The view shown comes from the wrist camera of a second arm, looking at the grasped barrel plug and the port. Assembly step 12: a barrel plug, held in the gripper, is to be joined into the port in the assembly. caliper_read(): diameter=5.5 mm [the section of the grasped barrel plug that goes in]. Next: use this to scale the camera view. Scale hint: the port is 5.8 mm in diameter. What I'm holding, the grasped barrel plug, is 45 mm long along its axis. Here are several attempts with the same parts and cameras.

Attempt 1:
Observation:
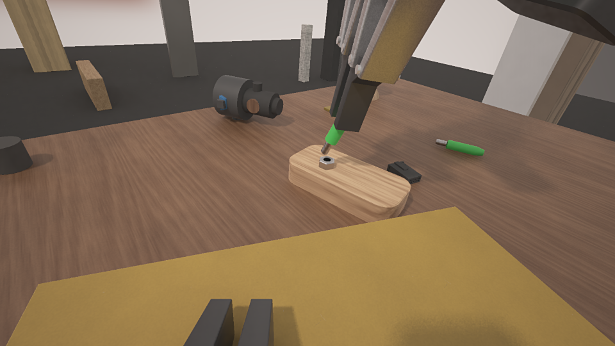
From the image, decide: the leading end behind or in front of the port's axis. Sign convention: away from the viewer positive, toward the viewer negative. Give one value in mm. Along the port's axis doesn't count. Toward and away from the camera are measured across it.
-1.7

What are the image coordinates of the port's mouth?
x=327, y=159

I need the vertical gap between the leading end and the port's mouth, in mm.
6.1 mm

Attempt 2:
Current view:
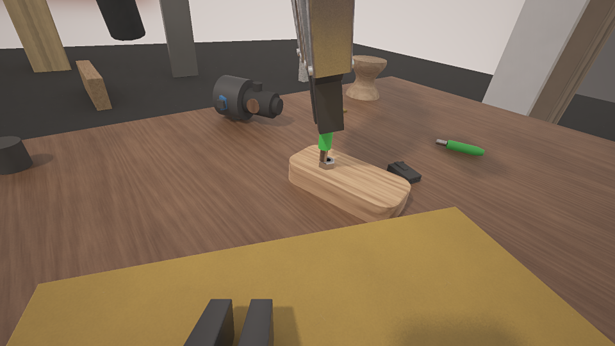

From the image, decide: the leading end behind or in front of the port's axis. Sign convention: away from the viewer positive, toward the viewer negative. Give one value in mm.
-5.7

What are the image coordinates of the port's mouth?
x=327, y=159

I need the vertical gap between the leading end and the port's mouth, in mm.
1.5 mm

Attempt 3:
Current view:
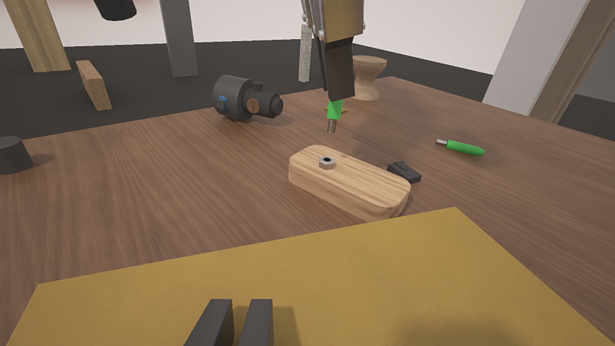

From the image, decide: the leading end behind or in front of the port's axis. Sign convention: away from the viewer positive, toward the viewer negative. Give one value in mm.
1.4

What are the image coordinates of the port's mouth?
x=327, y=159

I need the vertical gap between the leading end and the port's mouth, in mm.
20.9 mm

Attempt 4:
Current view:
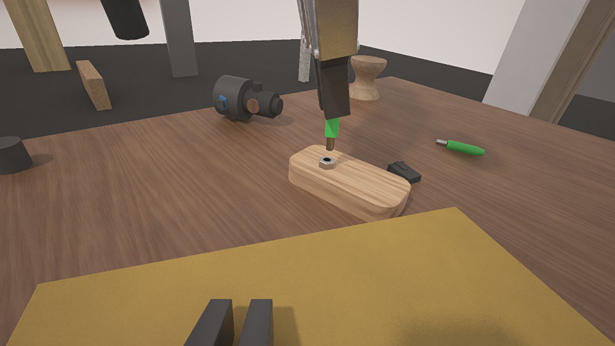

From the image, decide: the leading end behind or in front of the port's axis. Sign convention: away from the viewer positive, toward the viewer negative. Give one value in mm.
-2.9

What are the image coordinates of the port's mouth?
x=327, y=159

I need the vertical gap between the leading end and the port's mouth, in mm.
9.5 mm

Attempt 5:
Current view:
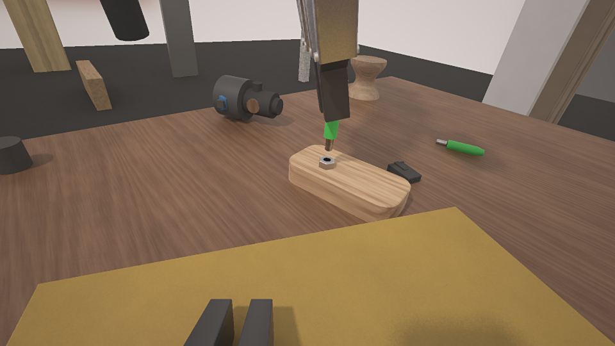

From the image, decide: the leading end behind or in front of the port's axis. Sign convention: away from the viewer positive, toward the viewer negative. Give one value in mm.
0.0

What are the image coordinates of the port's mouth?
x=327, y=159

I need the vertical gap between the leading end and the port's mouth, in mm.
7.8 mm

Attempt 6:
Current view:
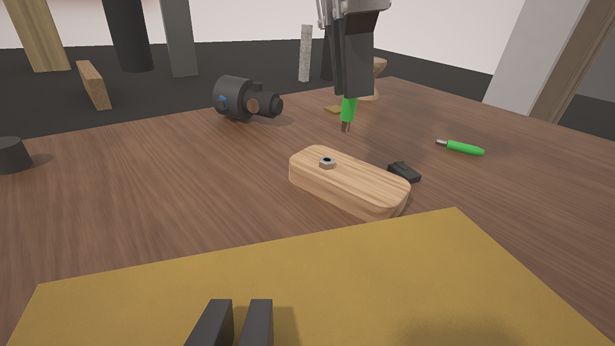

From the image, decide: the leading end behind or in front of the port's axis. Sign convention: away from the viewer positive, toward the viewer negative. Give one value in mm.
-0.9

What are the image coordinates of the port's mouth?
x=327, y=159

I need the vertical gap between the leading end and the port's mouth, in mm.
24.7 mm
